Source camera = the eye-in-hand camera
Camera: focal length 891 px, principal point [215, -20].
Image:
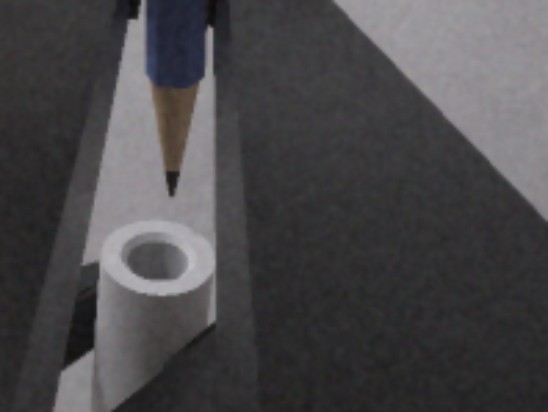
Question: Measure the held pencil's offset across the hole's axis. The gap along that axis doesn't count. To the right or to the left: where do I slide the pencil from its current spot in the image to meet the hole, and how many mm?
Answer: To the left, 1.1 mm

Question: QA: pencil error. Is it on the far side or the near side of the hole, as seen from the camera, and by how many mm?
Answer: Far side, 6.6 mm

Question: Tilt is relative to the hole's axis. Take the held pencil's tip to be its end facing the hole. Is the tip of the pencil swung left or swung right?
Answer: It's swung right.

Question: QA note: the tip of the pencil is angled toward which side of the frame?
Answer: Right

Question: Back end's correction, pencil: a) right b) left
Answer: a
